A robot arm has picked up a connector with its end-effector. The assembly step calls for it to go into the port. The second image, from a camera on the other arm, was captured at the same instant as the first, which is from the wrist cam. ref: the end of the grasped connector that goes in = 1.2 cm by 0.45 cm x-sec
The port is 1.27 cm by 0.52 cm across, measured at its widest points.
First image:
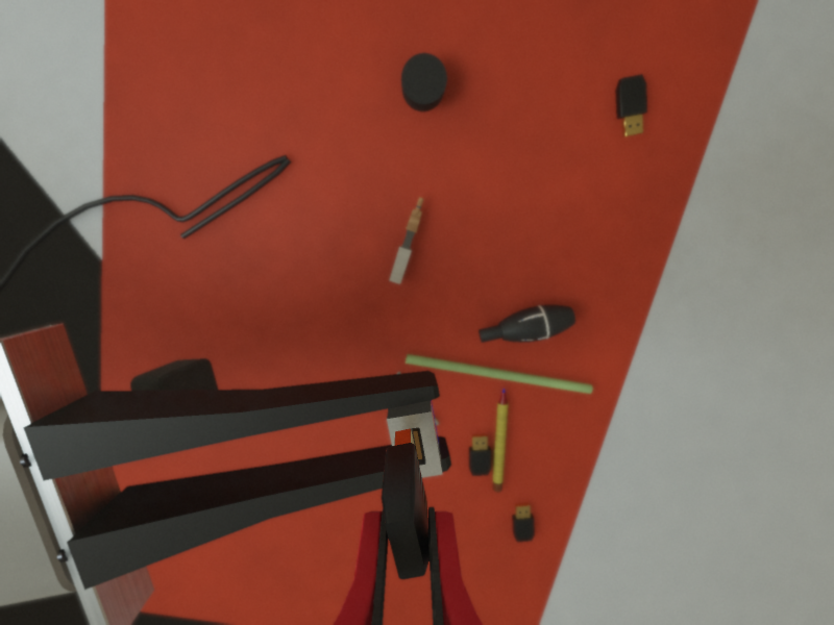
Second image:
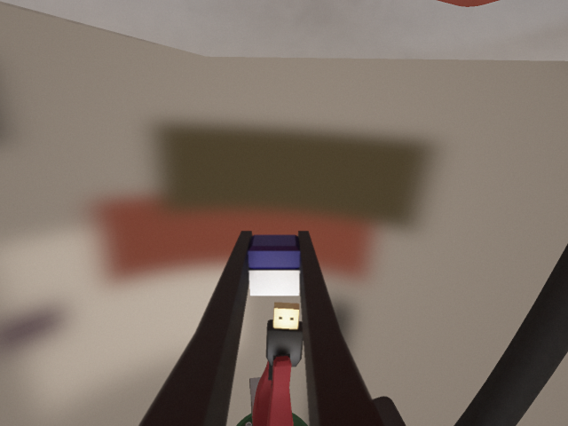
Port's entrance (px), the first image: (414, 447)
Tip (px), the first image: (407, 448)
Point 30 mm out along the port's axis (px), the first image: (415, 511)
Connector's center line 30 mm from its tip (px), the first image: (406, 526)
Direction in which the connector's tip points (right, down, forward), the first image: [-0.02, -0.23, 0.97]
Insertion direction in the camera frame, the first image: [-0.01, -0.19, 0.98]
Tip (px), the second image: (286, 305)
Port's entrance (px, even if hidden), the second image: (275, 286)
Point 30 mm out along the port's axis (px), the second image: (275, 336)
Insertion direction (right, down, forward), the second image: [0.00, -0.93, -0.37]
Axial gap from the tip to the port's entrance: 10 mm
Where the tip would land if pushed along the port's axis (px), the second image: (286, 287)
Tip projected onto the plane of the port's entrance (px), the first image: (407, 431)
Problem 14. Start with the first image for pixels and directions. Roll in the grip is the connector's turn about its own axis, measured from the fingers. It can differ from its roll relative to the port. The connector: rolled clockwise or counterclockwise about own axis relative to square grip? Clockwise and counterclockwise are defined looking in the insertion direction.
Counterclockwise
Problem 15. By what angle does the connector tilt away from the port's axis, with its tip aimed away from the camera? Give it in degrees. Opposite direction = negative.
-2.6
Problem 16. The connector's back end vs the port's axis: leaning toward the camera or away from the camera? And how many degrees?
Away, 2.6°
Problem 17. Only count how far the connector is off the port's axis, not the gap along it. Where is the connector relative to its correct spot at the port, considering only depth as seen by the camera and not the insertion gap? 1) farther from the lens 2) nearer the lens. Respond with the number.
2
